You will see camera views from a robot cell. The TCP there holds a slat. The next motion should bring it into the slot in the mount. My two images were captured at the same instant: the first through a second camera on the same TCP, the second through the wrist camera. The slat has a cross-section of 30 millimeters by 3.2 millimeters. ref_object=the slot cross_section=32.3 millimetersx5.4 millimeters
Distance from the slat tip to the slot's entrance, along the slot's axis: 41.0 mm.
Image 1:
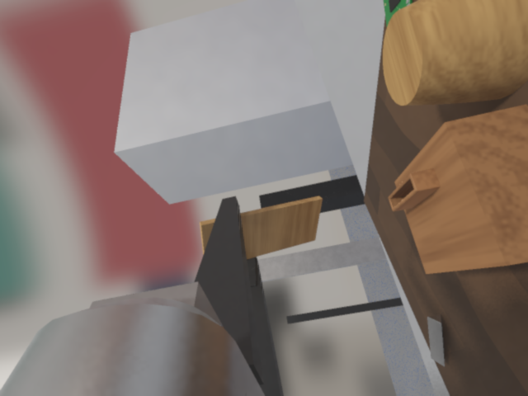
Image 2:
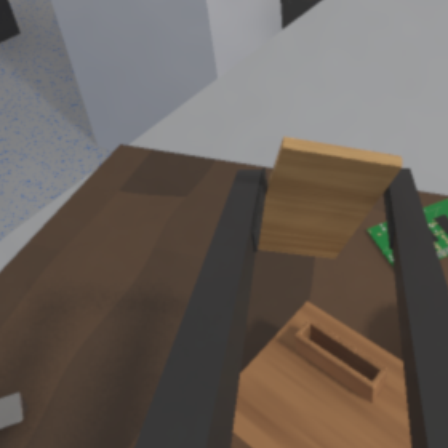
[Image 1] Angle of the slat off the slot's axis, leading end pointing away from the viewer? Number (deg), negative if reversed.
25

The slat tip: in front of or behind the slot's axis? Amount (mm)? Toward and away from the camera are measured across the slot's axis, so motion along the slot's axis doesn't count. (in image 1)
Behind, 20.0 mm

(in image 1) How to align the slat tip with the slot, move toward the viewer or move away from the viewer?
Toward

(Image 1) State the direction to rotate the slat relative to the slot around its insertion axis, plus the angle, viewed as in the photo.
clockwise, 37°

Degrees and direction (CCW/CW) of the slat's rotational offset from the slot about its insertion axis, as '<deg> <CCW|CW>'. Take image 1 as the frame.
37 CCW

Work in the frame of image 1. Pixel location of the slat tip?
[317, 219]

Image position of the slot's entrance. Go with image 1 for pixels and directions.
[400, 194]

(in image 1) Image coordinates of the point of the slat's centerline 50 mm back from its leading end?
[236, 239]

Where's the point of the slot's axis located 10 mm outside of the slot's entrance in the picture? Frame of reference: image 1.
[380, 198]

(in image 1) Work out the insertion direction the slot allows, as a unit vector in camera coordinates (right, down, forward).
[0.97, -0.20, -0.10]

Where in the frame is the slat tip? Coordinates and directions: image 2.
[292, 249]

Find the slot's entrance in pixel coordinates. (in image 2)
[339, 351]

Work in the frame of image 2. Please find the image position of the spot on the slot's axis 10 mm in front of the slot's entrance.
[339, 335]

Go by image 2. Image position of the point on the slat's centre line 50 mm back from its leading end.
[326, 184]

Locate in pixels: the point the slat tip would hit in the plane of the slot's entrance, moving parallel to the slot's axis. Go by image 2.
[297, 322]

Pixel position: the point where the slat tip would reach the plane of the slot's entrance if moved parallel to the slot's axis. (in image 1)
[388, 205]

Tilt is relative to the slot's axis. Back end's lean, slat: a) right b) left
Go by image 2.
a
